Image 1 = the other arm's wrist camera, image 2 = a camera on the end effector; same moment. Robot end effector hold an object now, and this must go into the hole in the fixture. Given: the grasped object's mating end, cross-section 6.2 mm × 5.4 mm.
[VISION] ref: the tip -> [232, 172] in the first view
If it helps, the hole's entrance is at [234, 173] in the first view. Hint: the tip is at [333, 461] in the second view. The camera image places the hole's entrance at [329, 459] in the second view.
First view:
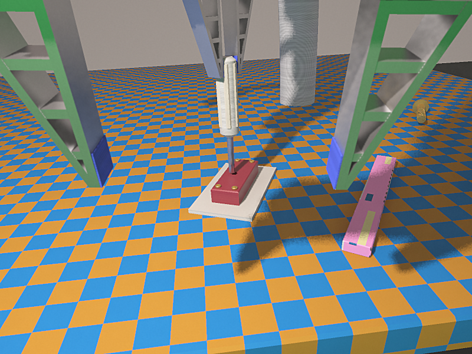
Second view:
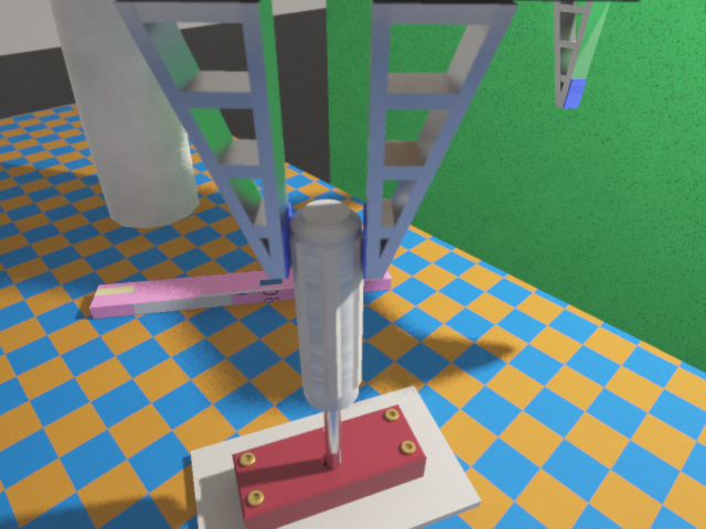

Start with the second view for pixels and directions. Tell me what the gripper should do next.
Turn the object 20 deg anticlockwise, as seen from its back end. Shift the object 2 mm to the left and 2 mm further from the camera. Then guide it straight in.
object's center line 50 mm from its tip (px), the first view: [229, 124]
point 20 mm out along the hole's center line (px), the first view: [233, 155]
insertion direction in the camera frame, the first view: [0.05, 0.89, 0.46]
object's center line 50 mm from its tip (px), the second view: [330, 373]
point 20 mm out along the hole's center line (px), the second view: [328, 427]
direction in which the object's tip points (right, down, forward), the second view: [-0.01, 0.81, 0.59]
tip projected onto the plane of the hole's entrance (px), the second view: [333, 463]
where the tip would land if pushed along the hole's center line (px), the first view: [232, 173]
